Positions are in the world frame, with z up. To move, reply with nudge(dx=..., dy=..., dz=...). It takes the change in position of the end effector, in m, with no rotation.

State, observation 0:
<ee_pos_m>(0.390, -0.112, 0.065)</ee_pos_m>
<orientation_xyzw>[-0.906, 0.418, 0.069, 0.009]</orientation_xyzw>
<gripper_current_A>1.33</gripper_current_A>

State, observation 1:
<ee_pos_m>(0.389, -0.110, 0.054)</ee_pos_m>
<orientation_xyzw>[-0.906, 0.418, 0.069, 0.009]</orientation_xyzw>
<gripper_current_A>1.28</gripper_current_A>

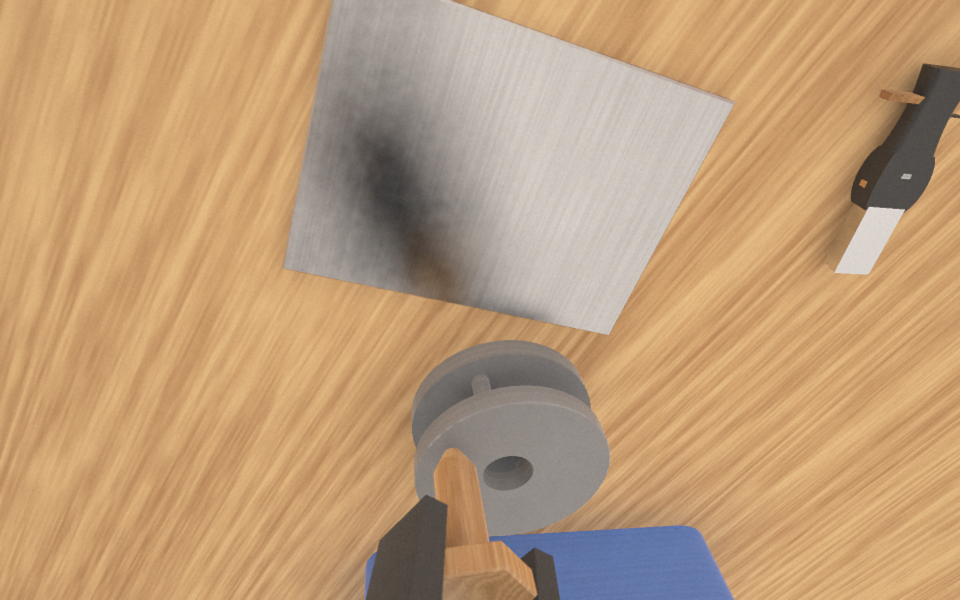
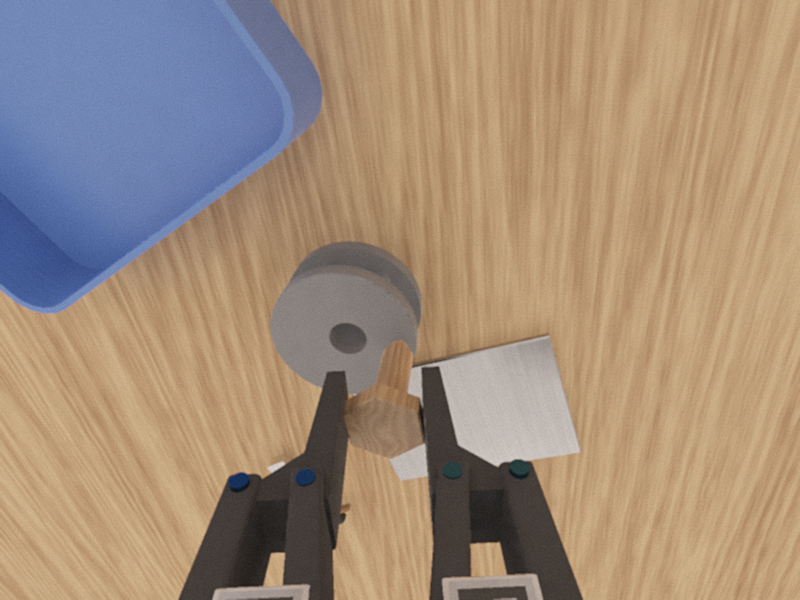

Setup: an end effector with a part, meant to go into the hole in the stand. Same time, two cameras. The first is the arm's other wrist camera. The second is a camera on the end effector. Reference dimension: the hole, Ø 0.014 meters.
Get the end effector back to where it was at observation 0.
nudge(dx=0.001, dy=-0.002, dz=0.011)
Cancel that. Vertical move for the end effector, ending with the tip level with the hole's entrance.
nudge(dx=0.000, dy=0.000, dz=-0.002)
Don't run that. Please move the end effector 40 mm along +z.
nudge(dx=0.000, dy=0.000, dz=0.040)
